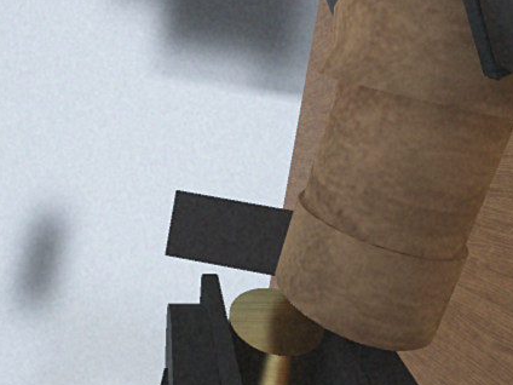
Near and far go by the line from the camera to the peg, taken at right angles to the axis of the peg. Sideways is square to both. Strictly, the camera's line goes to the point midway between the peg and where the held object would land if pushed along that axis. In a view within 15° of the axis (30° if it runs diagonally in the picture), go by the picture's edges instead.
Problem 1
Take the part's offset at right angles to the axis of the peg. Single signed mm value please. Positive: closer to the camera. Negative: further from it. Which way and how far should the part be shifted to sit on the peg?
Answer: 3.9
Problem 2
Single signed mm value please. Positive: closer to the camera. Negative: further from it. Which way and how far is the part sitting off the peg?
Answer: -3.9
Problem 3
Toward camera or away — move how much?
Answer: 3.9 mm toward the camera.
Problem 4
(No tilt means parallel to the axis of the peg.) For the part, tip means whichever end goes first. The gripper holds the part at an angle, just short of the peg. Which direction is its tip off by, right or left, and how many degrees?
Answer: Left, 6 degrees
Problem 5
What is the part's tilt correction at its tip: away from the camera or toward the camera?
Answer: The tip needs 12° away from the camera.
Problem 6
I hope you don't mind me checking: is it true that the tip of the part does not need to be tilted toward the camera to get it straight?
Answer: Yes
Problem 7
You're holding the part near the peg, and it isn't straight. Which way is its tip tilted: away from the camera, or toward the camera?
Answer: toward
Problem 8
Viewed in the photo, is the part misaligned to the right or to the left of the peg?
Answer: Right
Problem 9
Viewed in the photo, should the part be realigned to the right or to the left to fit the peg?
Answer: Left
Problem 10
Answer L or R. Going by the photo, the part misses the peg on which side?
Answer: R
